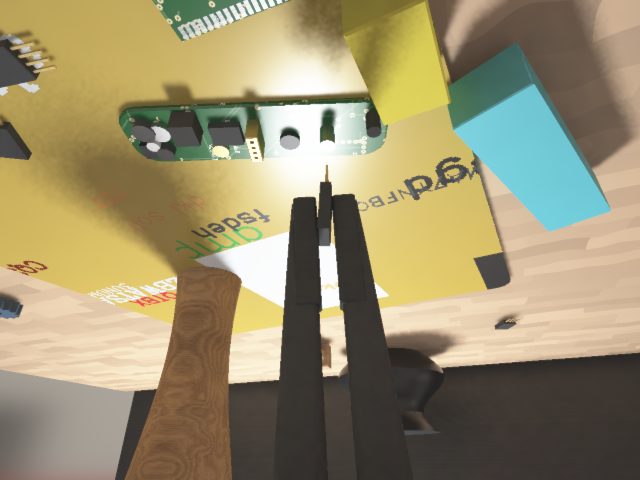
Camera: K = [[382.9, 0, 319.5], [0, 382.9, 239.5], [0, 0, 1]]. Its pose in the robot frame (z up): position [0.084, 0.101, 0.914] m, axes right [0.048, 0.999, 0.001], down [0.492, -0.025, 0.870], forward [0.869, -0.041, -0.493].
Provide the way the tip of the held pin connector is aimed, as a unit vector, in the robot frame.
[0.00, 0.05, -1.00]

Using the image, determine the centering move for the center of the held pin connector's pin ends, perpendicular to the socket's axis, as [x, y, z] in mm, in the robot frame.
[0.8, -25.0, 0.0]

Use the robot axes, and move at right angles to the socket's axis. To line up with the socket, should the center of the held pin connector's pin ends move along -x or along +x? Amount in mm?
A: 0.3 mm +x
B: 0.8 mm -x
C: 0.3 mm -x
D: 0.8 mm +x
D

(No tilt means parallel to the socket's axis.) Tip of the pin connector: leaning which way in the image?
Right

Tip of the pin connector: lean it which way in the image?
Left

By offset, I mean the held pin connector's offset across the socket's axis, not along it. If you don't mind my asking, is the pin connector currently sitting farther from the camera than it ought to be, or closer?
closer

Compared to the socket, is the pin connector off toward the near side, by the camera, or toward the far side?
Toward the near side, 4.5 mm.

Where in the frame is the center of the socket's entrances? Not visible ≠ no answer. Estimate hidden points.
[254, 150]

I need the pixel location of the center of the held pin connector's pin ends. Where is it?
[327, 173]

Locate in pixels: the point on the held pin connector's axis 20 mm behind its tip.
[324, 225]

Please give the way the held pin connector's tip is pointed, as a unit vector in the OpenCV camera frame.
[0.05, -0.87, 0.49]

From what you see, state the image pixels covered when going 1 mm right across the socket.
2.9

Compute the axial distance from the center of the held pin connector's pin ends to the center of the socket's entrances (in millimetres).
11.6 mm

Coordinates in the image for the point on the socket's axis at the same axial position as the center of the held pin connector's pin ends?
[251, 177]

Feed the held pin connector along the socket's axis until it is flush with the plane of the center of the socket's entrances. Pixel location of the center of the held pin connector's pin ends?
[327, 146]
